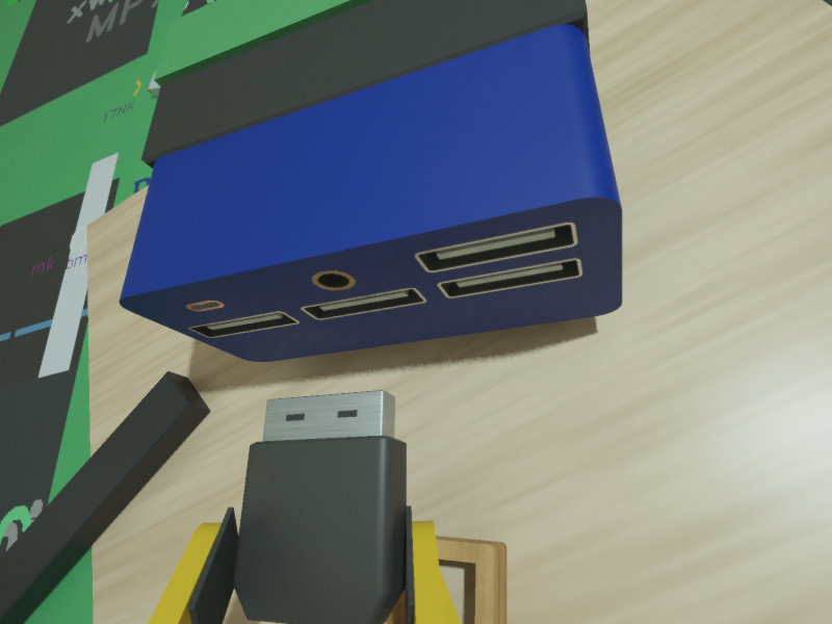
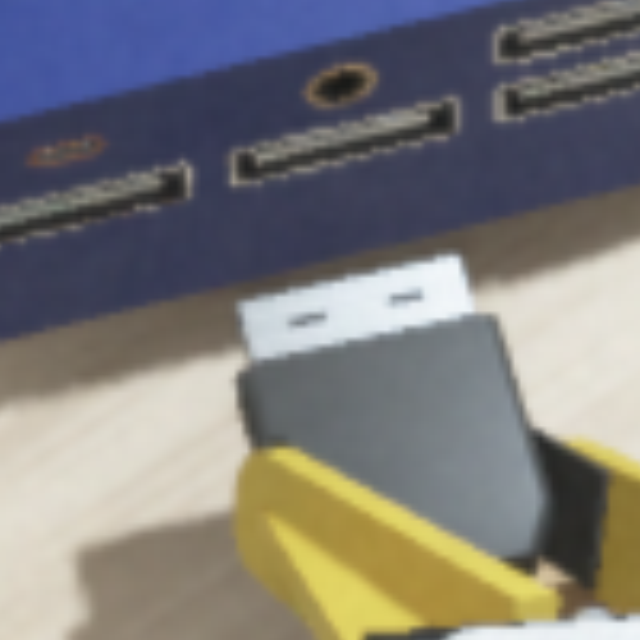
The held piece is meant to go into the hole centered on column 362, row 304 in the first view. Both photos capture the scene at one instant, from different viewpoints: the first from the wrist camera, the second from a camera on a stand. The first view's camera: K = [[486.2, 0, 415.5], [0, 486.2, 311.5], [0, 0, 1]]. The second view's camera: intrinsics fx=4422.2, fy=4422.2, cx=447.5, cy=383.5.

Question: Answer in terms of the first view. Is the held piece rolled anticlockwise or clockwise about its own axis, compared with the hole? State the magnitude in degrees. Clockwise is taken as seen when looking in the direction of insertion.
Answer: 1° clockwise
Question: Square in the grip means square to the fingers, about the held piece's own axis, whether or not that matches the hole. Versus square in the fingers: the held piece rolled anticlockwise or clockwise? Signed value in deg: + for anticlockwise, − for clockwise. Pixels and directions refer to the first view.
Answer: 22
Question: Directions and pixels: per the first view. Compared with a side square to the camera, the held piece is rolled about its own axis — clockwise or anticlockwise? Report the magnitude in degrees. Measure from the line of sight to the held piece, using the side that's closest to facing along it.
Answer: 30° anticlockwise
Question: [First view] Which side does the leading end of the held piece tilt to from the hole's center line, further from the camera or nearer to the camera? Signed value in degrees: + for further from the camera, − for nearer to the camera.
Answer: -1
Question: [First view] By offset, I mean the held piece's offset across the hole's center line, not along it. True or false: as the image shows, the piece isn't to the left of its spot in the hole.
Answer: False
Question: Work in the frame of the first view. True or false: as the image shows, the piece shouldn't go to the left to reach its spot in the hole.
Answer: True
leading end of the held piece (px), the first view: [330, 397]
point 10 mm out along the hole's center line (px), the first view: [361, 342]
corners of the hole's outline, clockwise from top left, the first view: [302, 308], [413, 288], [424, 301], [318, 319]
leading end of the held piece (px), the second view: [347, 291]
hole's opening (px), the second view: [344, 142]
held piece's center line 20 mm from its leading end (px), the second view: [386, 426]
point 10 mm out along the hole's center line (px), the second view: [364, 205]
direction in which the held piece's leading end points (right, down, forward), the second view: [-0.25, -0.86, 0.44]
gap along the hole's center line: 23.5 mm
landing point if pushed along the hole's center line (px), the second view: [301, 140]
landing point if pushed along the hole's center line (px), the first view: [336, 303]
